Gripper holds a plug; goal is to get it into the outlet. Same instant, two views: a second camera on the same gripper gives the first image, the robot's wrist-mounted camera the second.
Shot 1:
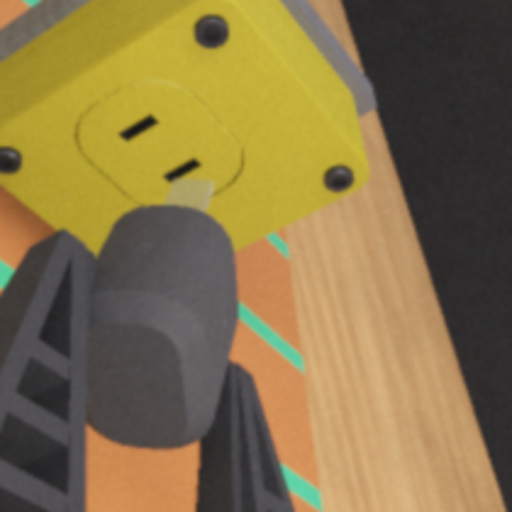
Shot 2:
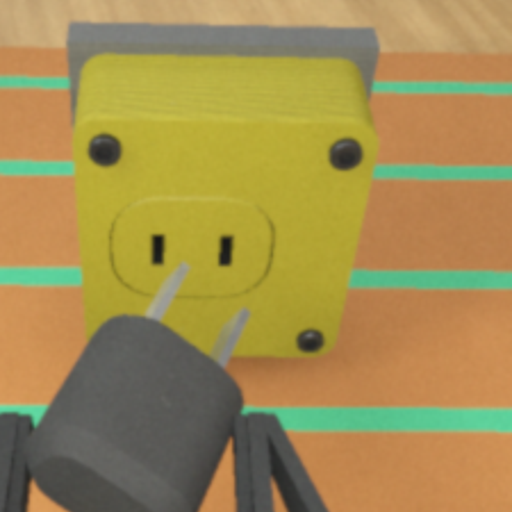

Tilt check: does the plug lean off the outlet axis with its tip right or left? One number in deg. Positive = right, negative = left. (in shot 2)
21

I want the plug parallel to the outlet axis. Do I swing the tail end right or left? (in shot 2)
right

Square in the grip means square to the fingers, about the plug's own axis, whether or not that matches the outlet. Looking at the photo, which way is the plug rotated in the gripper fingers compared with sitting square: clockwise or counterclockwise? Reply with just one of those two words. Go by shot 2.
clockwise

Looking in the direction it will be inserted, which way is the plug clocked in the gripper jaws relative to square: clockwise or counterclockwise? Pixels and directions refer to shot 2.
Clockwise

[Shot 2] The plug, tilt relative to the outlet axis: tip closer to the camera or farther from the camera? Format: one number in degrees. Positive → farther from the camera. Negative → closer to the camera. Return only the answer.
1

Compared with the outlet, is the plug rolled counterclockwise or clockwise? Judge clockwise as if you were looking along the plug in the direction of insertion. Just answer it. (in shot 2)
clockwise

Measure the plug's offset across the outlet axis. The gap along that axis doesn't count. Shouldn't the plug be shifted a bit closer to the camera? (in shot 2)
No

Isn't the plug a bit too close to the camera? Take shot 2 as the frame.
Yes
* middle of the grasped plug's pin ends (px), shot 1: [197, 217]
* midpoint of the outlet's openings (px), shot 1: [160, 149]
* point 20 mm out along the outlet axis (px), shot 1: [161, 231]
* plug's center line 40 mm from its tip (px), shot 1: [143, 363]
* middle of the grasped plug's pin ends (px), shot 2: [207, 295]
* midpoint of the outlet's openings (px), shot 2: [191, 250]
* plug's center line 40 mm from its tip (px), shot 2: [113, 475]
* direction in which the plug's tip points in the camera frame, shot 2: [0.36, -0.69, 0.62]
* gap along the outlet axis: 18.5 mm
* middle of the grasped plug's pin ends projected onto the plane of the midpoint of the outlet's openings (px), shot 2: [205, 226]
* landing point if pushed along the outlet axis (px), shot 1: [194, 142]

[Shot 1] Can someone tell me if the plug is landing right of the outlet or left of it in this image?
It's landing right of it.

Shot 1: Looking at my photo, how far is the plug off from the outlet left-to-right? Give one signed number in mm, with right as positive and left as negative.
+6.0 mm
